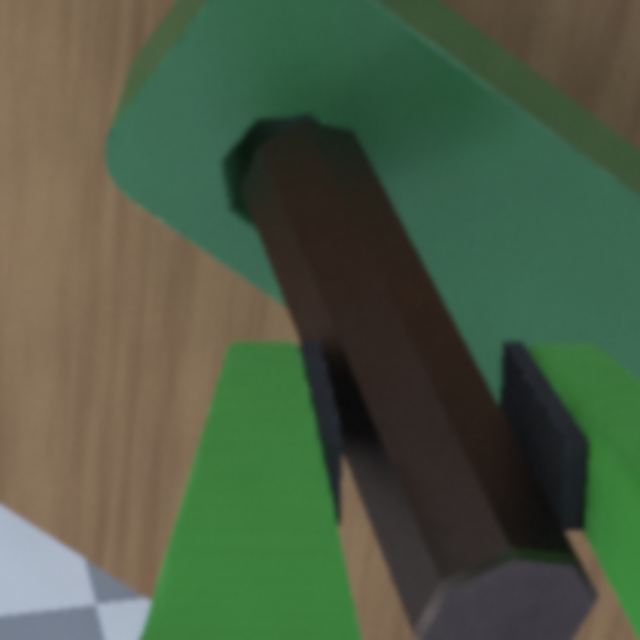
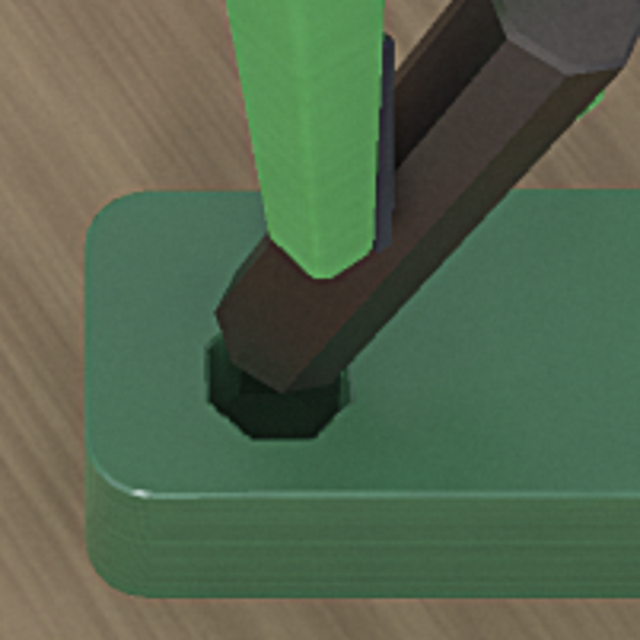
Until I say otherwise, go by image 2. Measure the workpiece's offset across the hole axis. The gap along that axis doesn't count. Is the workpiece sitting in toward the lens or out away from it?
out
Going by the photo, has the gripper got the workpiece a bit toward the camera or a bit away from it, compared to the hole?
A bit away from the camera, 2 mm.
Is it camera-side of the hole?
No.
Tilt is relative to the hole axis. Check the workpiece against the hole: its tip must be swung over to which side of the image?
Right
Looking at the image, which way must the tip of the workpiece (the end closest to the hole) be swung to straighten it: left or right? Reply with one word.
right
